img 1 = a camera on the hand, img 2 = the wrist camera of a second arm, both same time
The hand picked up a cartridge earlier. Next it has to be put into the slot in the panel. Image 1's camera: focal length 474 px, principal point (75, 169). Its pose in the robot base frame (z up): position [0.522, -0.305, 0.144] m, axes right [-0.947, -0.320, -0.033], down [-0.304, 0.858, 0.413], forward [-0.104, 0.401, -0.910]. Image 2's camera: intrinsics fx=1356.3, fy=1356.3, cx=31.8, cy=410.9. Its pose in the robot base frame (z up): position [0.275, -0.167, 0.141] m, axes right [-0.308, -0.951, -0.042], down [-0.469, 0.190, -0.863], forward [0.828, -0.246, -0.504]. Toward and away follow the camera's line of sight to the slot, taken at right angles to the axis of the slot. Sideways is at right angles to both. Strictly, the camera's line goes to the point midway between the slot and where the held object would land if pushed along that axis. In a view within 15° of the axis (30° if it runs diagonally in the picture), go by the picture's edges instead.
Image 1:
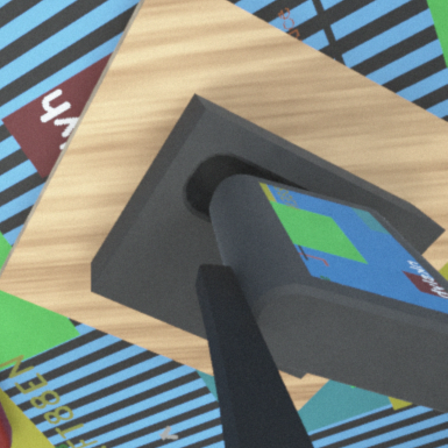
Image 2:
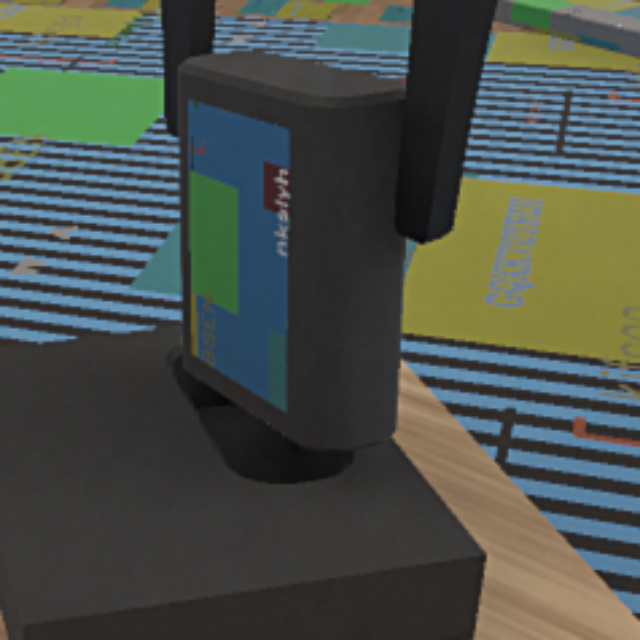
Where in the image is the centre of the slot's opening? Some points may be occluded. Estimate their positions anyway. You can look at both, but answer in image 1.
(266, 210)
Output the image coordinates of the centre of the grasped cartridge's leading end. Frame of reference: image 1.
(294, 217)
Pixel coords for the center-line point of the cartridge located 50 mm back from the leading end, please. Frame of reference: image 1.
(374, 344)
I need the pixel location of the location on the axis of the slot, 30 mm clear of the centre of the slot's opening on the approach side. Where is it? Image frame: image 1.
(310, 276)
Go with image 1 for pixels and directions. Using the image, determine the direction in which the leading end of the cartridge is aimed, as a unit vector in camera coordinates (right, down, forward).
[0.14, -0.36, 0.92]
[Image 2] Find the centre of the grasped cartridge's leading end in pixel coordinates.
(282, 399)
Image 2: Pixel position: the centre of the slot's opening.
(253, 402)
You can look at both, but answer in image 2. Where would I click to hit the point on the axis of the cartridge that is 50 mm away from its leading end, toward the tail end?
(286, 91)
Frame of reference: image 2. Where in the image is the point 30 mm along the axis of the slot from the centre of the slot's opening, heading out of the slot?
(261, 237)
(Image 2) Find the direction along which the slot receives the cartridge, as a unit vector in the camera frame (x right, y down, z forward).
[0.04, 0.86, 0.50]
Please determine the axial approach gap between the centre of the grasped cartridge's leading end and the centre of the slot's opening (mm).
4 mm
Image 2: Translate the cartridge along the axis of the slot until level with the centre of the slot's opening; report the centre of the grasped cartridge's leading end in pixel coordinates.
(281, 417)
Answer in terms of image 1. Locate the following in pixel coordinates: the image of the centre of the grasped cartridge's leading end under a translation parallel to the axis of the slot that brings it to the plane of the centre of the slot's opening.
(289, 211)
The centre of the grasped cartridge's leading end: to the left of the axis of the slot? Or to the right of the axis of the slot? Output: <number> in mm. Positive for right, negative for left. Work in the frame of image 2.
5
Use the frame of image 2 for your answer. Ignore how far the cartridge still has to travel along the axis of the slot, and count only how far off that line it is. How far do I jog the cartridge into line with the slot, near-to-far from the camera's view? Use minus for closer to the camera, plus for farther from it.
+4 mm
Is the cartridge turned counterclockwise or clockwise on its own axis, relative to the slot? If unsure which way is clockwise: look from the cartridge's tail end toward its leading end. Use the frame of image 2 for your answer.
Counterclockwise
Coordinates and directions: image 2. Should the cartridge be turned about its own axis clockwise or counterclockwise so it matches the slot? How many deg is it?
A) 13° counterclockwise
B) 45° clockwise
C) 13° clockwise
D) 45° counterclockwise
C
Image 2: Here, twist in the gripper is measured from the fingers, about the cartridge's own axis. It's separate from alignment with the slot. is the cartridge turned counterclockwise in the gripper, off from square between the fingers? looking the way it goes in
no
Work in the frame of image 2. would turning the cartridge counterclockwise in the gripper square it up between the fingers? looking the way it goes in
yes
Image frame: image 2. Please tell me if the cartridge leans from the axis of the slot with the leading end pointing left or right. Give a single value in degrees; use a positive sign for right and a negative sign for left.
2
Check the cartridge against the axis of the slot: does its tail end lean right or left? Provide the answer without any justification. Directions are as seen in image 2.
Left
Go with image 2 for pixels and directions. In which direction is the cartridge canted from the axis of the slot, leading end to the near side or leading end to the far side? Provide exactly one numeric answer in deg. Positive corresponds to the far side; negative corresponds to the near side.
-6
